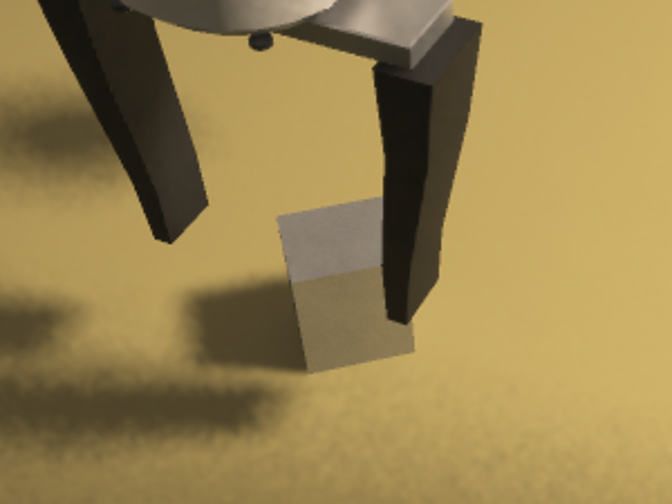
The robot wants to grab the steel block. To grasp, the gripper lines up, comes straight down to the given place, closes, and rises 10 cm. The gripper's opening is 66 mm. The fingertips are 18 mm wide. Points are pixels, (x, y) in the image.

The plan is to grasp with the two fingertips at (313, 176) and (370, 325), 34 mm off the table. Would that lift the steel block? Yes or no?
Yes
